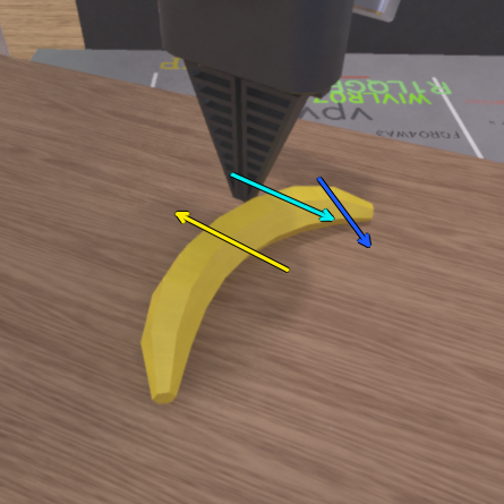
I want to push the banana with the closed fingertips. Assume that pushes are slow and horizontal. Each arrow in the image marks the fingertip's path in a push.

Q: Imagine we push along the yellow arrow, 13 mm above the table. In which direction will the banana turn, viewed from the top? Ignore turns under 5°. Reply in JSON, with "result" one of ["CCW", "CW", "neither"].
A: {"result": "CCW"}
